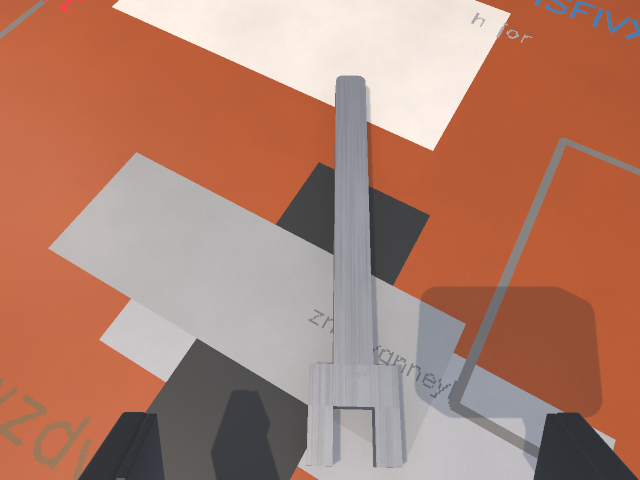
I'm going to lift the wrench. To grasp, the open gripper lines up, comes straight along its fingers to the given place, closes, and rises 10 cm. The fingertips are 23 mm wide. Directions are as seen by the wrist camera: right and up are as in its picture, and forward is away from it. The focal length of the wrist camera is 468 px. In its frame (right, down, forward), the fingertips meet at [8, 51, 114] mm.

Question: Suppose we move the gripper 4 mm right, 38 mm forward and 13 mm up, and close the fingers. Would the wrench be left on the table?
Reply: No

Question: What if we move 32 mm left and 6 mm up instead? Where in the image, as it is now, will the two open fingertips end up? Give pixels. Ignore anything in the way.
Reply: [31, 424] and [409, 424]

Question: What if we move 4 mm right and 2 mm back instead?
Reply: [174, 454] and [556, 453]

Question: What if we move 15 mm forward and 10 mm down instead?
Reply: [180, 461] and [513, 460]

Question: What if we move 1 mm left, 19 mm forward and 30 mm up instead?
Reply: [183, 313] and [504, 315]
